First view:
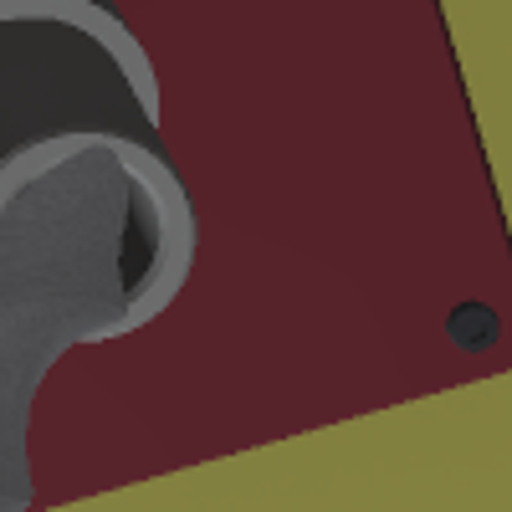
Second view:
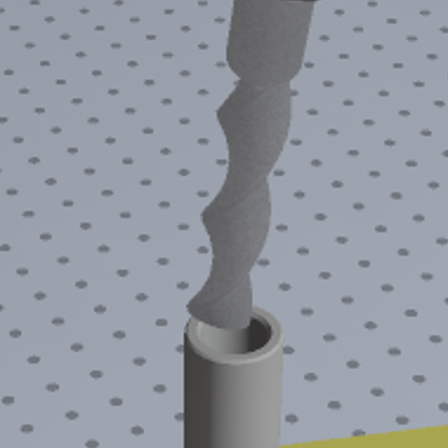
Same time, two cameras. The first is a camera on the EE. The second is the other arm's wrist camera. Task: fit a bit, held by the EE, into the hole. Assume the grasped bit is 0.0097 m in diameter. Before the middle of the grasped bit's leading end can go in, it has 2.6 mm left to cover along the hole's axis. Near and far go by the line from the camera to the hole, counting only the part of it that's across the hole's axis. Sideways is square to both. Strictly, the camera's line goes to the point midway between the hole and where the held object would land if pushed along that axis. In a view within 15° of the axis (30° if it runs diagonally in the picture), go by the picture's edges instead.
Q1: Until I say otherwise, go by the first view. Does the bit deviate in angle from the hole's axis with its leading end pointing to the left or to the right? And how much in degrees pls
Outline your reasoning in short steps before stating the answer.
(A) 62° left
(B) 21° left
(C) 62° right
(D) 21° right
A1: Leading end at (92, 212)
20 mm back along its center line: (15, 347)
If it were straight, that would be at (139, 318)
The difference has a component of 125.9 px to the left
At about 17.37 px/mm, that's 125.9 / 17.37 = 7.2 mm
Its rear end leans asin(7.2 / 20) = 21° that way, so its leading end points to the right
Answer: D
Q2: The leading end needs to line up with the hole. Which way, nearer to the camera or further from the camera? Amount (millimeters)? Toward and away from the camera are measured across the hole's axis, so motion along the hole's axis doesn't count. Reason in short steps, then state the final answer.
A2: The first view: leading end at (92, 212), hole at (83, 236)
The second view: leading end at (218, 315), hole at (234, 331)
Let g be the gap along the axis, d the offset away from the first view's camera, and s the offset to the right in the first view
s ≈ 1.1 mm
In the first view it looks -1.2 mm out along the axis: 0.33 g + 0.94 d - 0.01 s = -1.2
In the second view it looks 2.3 mm out along the axis: 0.79 g + 0.2 d + 0.58 s = 2.3
Solving: g = 2.7 mm, d = -2.2 mm
Answer: 2.2 mm further
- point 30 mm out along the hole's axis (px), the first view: (155, 404)
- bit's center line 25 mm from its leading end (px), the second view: (234, 221)
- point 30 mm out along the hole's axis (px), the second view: (237, 163)
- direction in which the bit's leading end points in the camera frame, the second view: [-0.03, 0.58, 0.81]
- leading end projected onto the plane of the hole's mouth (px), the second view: (217, 329)
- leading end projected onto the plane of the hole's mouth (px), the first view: (86, 200)
